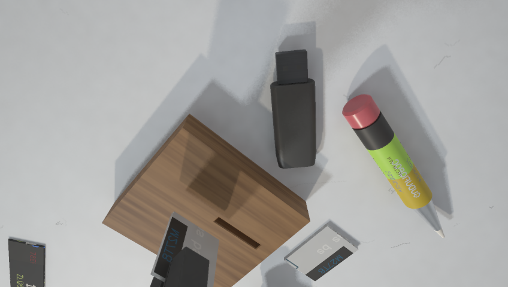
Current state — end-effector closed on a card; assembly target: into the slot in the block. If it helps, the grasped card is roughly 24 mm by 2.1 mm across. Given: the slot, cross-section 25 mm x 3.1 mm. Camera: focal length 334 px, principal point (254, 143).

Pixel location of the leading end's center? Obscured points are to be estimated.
(195, 227)
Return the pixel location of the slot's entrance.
(237, 233)
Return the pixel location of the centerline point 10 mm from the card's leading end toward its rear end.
(192, 243)
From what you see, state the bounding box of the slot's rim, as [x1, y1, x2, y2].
[214, 217, 260, 248]
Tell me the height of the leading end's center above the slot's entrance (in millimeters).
7.2 mm
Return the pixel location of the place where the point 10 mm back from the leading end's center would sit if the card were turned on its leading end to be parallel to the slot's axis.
(191, 243)
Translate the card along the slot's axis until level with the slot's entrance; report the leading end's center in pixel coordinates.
(198, 216)
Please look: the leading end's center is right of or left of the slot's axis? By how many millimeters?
Left, 18.9 mm
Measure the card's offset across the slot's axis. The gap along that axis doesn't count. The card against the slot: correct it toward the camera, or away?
away
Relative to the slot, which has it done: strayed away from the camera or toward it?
toward
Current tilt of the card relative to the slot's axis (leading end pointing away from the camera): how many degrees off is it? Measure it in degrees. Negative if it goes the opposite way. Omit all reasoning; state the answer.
0
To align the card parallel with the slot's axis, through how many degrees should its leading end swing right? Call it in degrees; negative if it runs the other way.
0
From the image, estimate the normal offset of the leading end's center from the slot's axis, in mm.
20.3 mm
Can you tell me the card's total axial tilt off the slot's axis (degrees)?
0°
